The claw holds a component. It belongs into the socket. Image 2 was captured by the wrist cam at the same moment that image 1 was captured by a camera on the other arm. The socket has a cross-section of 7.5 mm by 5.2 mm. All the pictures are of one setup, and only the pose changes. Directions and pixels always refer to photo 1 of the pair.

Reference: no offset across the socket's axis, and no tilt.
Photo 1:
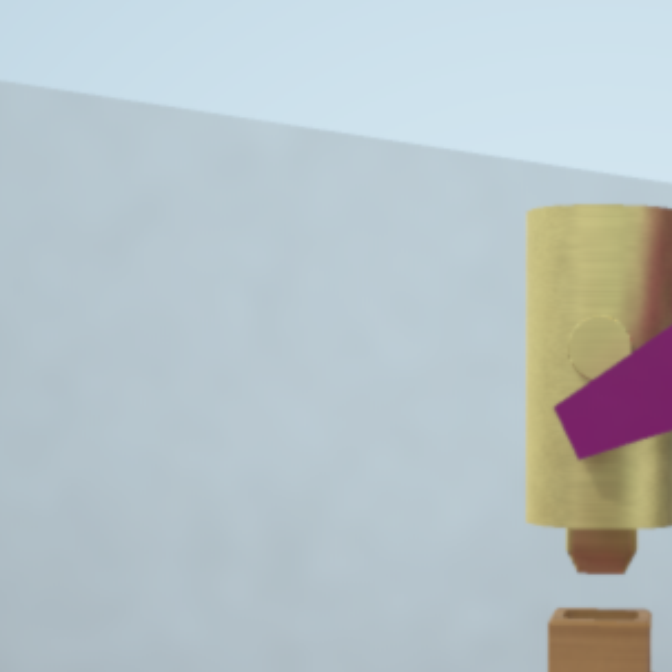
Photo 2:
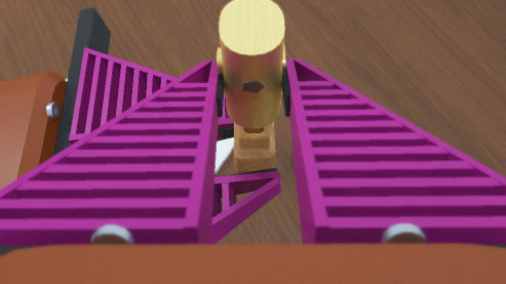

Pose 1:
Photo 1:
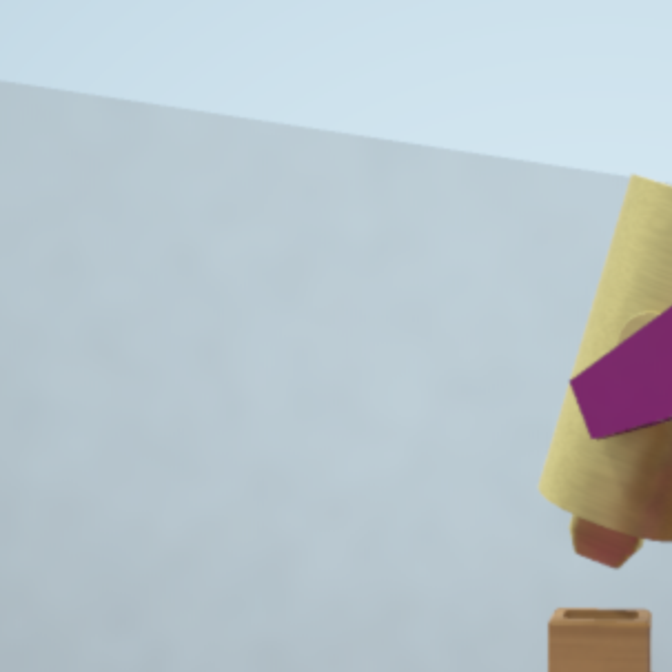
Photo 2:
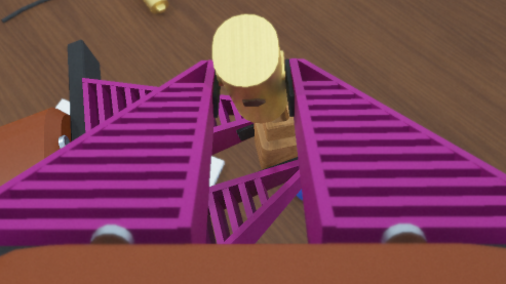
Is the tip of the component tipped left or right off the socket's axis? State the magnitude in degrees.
16° left
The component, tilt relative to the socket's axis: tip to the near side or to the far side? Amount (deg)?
11° to the far side

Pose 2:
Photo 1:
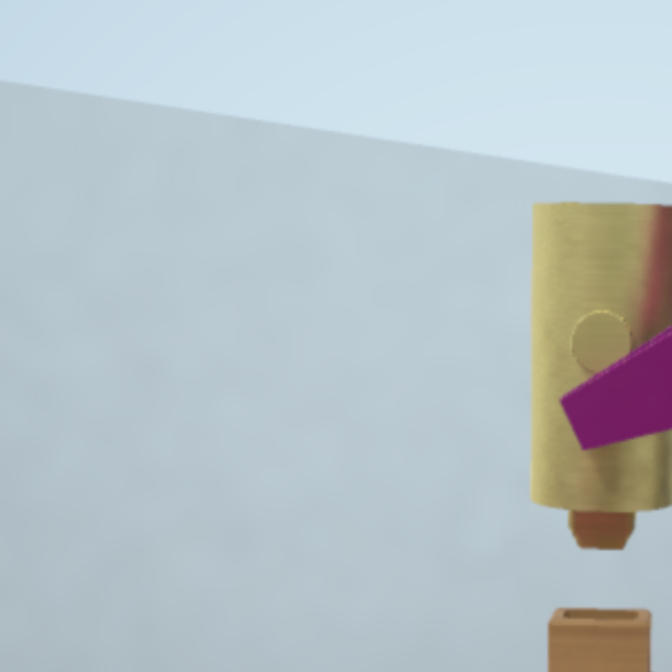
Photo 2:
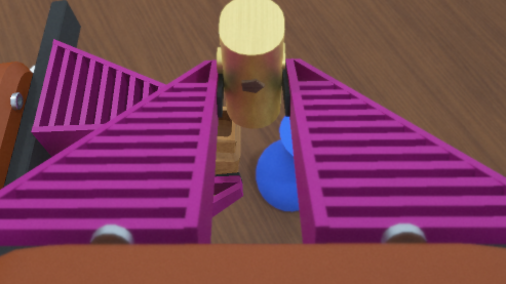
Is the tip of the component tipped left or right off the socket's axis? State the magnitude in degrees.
1° left
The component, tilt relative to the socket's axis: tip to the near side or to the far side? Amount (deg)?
6° to the far side

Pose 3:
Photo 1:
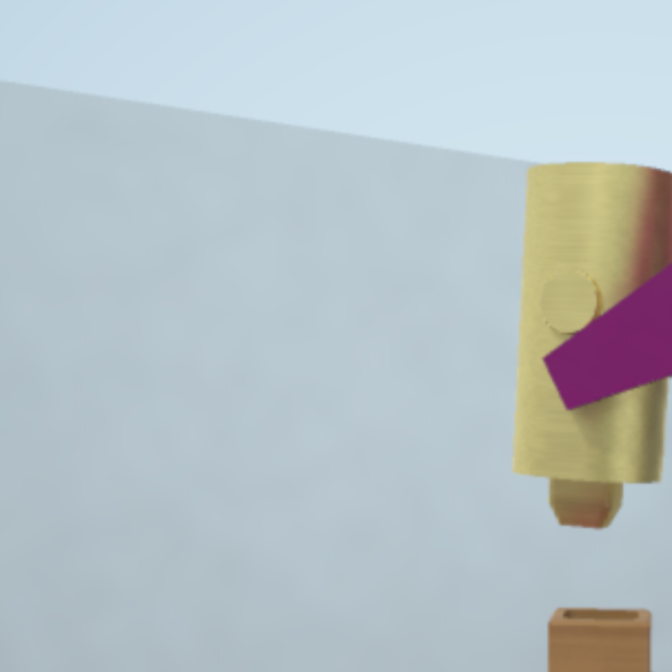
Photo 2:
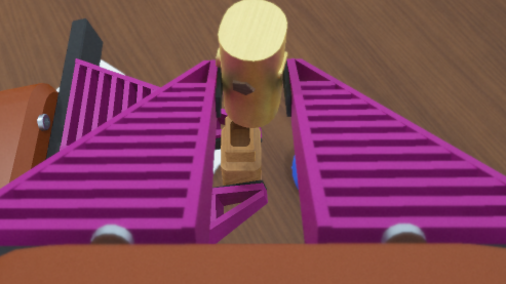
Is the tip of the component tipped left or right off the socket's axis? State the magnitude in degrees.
3° left
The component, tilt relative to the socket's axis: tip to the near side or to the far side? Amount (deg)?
0°
